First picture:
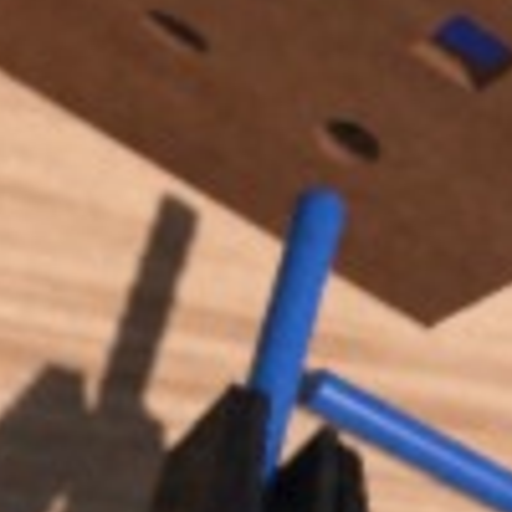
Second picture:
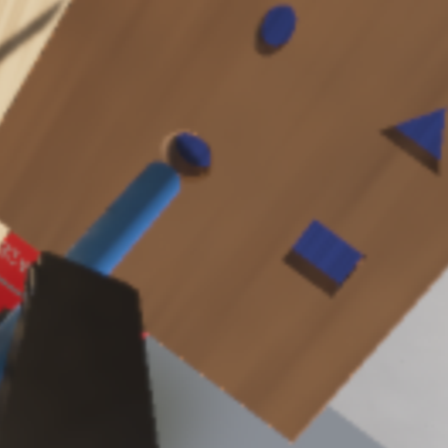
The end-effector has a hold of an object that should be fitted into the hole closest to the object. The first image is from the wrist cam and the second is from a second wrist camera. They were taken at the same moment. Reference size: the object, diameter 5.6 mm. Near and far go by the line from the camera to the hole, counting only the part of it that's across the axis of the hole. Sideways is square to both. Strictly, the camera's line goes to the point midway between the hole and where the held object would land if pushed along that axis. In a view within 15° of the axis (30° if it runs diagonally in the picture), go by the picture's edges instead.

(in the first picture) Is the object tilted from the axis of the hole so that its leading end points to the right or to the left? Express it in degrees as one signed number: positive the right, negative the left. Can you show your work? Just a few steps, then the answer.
Leading end at (321, 201)
20 mm back along its center line: (280, 354)
If it were straight, that would be at (269, 348)
The difference has a component of 12.0 px to the right
At about 9.29 px/mm, that's 12.0 / 9.29 = 1.3 mm
Its back end leans asin(1.3 / 20) = 4° that way, so its leading end points to the left
Final answer: -4

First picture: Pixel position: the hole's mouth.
(347, 143)

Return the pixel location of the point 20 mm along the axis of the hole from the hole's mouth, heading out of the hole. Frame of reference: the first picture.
(298, 282)

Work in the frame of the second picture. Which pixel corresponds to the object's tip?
(162, 178)

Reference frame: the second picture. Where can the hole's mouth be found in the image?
(186, 156)

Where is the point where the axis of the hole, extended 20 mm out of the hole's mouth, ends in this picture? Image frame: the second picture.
(131, 218)

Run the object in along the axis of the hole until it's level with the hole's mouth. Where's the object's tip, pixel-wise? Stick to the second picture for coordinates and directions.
(185, 152)

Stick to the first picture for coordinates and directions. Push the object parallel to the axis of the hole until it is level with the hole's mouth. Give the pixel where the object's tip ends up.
(343, 142)

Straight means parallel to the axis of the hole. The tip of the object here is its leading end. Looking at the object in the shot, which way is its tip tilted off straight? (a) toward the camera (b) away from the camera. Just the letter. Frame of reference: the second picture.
a

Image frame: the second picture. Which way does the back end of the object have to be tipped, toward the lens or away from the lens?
Toward the lens
